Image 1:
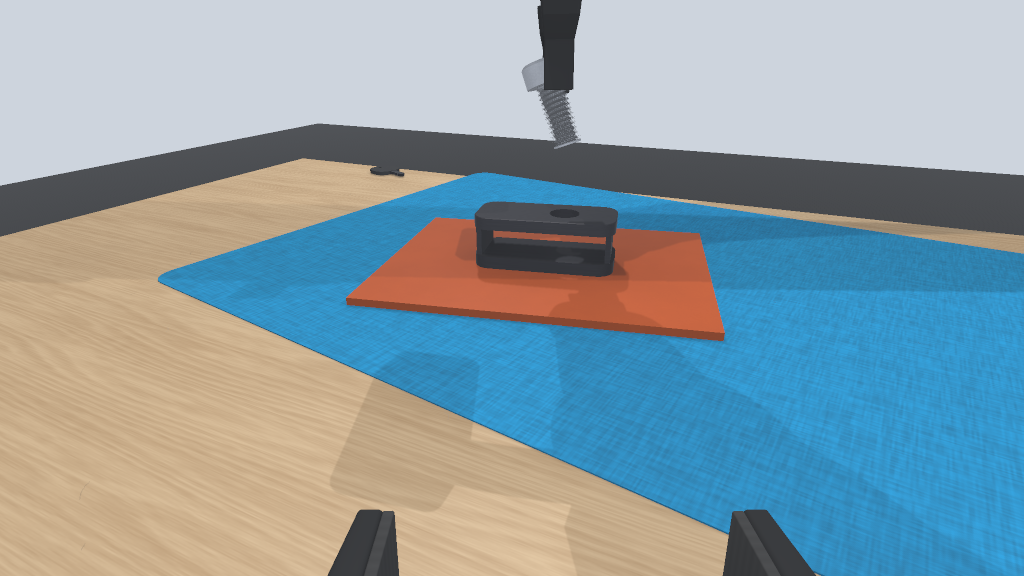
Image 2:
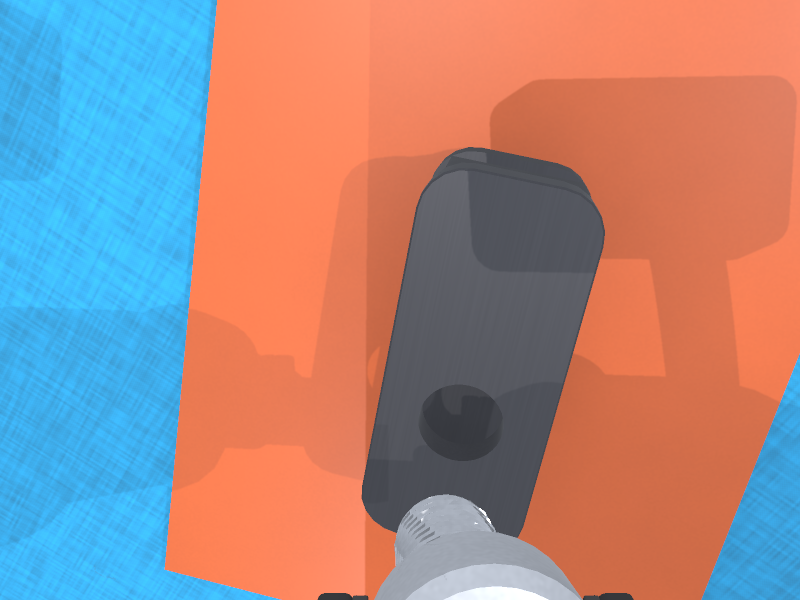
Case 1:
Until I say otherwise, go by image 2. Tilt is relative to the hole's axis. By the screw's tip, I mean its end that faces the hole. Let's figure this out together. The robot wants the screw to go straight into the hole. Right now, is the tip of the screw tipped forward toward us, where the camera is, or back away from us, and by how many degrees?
Back away from us, 19 degrees.
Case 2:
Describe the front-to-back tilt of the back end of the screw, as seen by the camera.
Leaning toward the camera
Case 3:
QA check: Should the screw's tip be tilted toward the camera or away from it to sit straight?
The tip should be tilted 19° toward the camera.
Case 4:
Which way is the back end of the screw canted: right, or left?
It's canted right.
